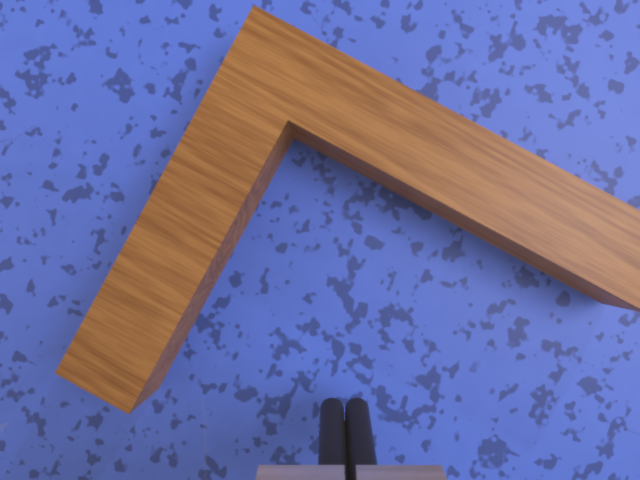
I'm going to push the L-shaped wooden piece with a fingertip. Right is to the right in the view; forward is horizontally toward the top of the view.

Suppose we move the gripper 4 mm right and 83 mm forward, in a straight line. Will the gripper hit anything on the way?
Yes.

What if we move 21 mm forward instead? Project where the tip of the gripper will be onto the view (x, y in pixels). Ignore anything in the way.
(344, 346)

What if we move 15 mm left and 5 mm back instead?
(287, 440)
